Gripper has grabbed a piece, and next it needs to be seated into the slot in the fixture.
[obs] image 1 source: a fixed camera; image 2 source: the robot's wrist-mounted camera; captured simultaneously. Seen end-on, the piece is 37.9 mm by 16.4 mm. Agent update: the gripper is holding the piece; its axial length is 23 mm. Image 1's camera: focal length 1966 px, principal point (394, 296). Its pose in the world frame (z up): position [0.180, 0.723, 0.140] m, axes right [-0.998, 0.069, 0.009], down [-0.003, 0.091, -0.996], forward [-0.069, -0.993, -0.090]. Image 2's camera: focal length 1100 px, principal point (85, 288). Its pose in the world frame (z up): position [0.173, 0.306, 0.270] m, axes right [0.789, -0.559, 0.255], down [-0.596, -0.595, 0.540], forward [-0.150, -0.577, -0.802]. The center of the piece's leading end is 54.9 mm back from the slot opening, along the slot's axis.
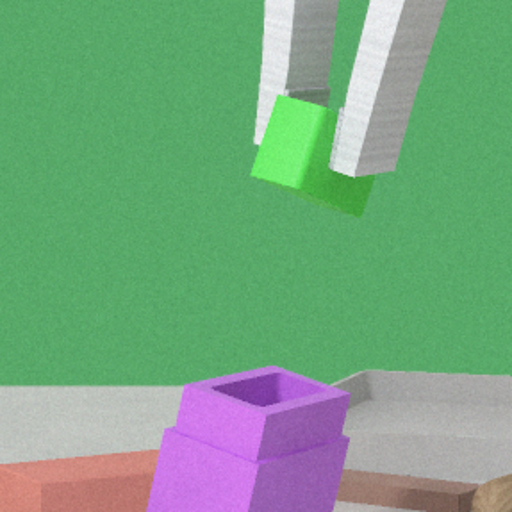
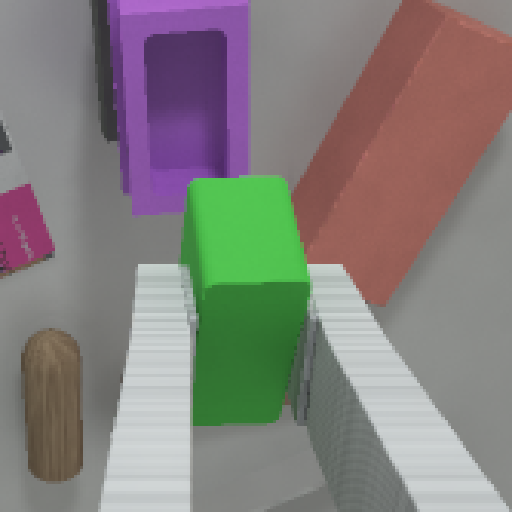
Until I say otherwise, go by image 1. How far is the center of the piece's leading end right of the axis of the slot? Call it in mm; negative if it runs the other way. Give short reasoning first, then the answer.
Leading end at (307, 197), slot at (270, 389)
Gap along the axis ≈ 54.9 mm
Pushed straight in, it lands at (264, 386)
Its miss has a component of 6.4 px left
Scale that way ≈ 3.59 px/mm
Offset = 6.4 / 3.59 = 1.8 mm
Final answer: -1.8
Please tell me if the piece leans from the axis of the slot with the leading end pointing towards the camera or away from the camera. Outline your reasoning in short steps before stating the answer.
If it were straight, the piece would be seen about 81° from end-on
It's seen about 94° from end-on
Its back end leans 94 - 81 = 13° away from the camera, so its leading end points towards the camera
Final answer: towards
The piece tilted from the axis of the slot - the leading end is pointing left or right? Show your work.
Leading end at (307, 197)
20 mm back along its center line: (330, 128)
If it were straight, that would be at (323, 126)
The difference has a component of 7.5 px right
At about 3.67 px/mm, that's 7.5 / 3.67 = 2.0 mm
Its back end leans asin(2.0 / 20) = 6° that way, so its leading end points left
Final answer: left
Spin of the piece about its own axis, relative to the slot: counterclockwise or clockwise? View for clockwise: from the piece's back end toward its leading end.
clockwise
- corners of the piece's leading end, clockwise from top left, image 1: (247, 174), (297, 188), (364, 219), (316, 205)
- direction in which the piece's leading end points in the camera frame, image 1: [-0.32, 0.95, -0.03]
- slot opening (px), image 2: (187, 116)
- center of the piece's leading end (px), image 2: (226, 255)
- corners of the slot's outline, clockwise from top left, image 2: (143, 35), (226, 28), (228, 191), (151, 196)
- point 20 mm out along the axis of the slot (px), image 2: (196, 161)
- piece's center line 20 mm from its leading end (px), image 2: (242, 345)
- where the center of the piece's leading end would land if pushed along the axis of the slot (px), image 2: (196, 115)
